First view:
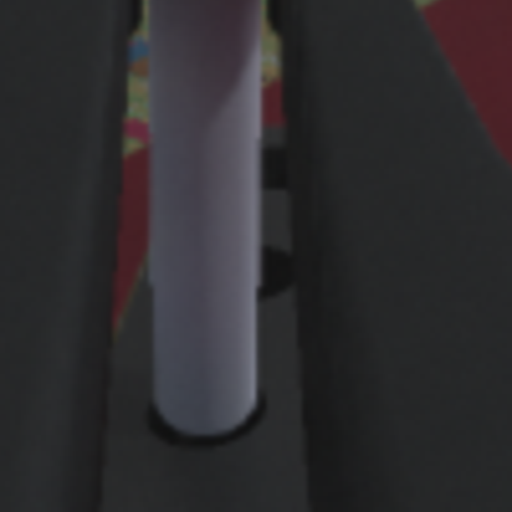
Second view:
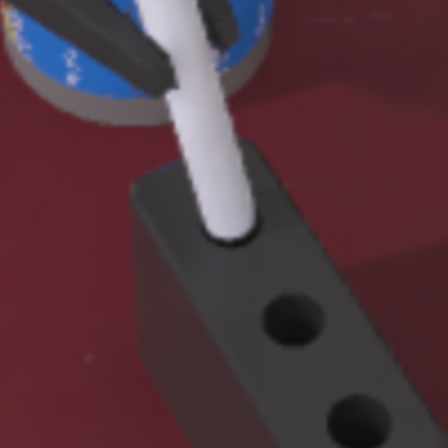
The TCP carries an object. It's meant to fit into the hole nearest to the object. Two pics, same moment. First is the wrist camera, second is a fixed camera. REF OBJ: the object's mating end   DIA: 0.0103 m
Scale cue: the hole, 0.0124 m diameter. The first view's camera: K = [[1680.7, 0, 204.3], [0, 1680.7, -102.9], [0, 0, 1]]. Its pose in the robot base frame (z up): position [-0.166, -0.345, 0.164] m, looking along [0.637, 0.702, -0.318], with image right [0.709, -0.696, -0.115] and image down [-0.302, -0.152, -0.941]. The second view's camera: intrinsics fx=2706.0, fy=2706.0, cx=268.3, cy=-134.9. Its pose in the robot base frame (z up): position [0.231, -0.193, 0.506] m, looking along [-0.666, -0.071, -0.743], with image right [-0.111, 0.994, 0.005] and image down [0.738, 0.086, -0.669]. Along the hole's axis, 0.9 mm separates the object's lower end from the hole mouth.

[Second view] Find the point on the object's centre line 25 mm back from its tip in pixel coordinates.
x=208, y=142

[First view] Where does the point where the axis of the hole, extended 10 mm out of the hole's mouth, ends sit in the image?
x=194, y=325

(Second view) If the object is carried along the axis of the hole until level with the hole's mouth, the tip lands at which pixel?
x=231, y=222

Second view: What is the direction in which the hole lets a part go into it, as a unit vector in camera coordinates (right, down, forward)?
[-0.01, 0.67, 0.74]

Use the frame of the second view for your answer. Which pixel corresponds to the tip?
x=231, y=219

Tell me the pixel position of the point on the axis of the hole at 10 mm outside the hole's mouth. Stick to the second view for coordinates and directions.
x=231, y=193

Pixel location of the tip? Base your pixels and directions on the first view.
x=204, y=402

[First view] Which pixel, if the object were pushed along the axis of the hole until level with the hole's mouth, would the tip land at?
x=205, y=410

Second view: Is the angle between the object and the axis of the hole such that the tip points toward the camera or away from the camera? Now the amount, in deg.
2° toward

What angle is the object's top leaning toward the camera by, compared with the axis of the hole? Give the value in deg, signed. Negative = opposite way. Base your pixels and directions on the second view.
-2

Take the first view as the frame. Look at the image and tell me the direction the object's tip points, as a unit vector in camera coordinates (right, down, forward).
[0.00, 0.90, 0.44]

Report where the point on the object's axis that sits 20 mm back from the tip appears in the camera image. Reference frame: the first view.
x=204, y=243

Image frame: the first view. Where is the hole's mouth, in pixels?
x=205, y=410

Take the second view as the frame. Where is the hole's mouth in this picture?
x=231, y=222
